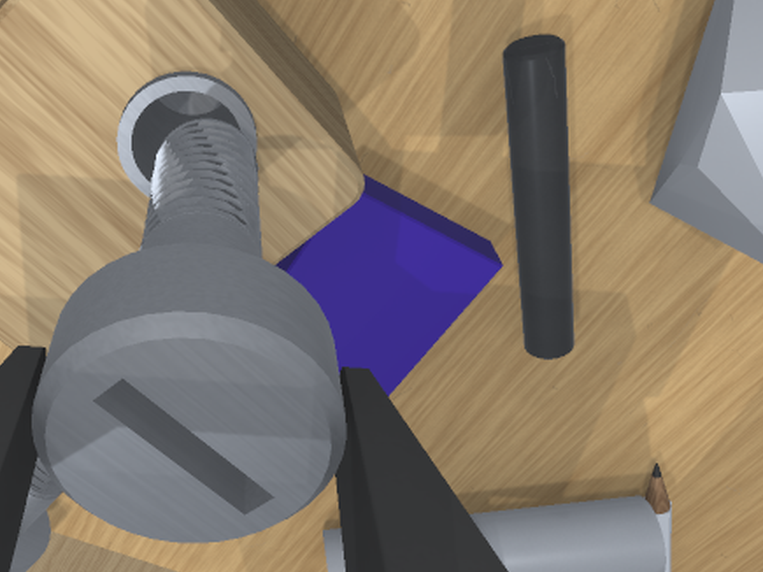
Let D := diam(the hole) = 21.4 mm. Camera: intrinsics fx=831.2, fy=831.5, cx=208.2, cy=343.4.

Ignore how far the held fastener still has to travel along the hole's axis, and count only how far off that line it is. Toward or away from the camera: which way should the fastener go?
Toward the camera
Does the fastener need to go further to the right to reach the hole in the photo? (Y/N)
N
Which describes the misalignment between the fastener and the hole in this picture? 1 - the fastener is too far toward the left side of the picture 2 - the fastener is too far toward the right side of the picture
2
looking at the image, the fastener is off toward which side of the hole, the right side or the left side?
the right side
